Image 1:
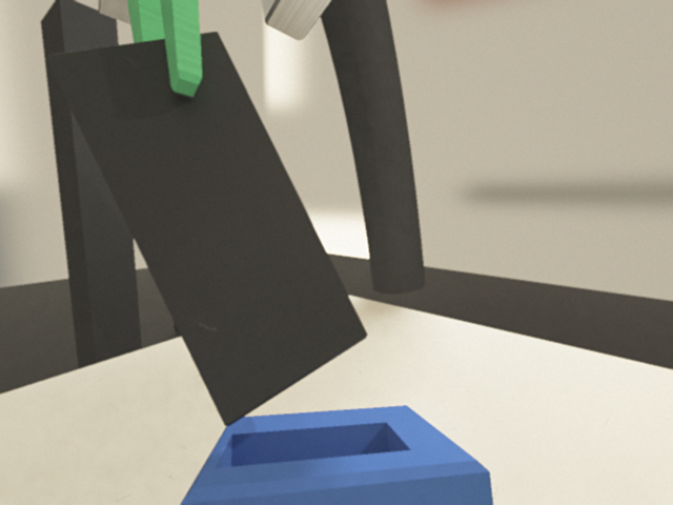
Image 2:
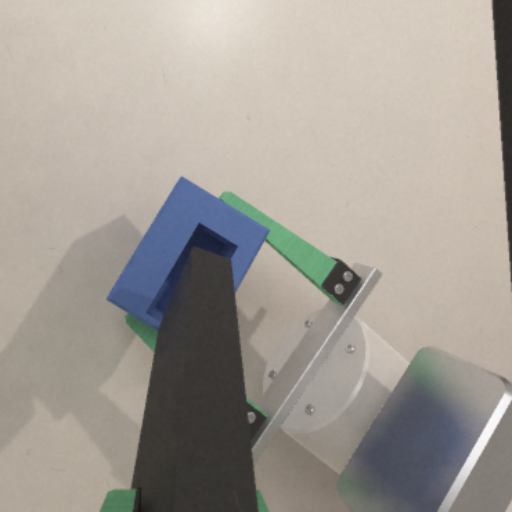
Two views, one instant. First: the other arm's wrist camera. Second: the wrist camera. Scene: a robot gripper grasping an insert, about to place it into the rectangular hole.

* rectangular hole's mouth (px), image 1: [314, 441]
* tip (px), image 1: [297, 373]
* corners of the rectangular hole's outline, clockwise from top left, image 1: [232, 434], [386, 422], [411, 450], [215, 468]
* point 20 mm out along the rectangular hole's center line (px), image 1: [313, 359]
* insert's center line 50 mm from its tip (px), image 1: [214, 202]
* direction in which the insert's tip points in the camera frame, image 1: [0.44, 0.90, -0.02]
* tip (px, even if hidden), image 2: [193, 294]
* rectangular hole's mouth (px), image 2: [192, 278]
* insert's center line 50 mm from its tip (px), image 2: [187, 401]
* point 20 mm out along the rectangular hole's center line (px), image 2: [199, 285]
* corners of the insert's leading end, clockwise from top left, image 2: [194, 247], [228, 259], [193, 337], [161, 326]
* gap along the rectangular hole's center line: 16.7 mm
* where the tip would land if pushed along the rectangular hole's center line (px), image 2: [188, 288]
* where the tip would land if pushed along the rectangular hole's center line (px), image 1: [298, 443]
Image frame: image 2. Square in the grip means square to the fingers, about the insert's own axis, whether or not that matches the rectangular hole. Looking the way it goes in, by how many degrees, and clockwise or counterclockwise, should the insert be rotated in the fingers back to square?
It should be rotated 21° counterclockwise back to square.
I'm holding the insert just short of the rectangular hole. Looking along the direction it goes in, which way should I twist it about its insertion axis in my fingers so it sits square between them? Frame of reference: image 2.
Counterclockwise
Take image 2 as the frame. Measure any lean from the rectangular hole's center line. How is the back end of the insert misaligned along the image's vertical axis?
Tilted down
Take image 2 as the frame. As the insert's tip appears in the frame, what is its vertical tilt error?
Tip tilted up
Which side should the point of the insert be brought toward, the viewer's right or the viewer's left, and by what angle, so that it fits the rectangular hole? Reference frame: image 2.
The viewer's left, 8°
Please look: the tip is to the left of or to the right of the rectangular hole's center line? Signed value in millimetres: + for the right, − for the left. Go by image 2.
-1.7
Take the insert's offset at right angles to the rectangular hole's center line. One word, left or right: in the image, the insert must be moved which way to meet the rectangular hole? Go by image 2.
right
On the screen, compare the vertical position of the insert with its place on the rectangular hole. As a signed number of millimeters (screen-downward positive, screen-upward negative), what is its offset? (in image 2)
+3.8 mm
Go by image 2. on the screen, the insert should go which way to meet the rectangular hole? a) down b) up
b
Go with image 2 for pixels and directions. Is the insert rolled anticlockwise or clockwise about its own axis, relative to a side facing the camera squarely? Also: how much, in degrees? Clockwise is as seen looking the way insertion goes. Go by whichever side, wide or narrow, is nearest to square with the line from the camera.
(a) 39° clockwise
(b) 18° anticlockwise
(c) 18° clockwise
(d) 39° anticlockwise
c
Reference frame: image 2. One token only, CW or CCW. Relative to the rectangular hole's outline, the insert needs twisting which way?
CW
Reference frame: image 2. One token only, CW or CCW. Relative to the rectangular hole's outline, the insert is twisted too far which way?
CCW
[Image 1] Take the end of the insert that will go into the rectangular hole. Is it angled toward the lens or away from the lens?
Away from the lens
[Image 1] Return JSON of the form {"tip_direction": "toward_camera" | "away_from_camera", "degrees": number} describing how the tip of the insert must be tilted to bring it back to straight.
{"tip_direction": "toward_camera", "degrees": 7}
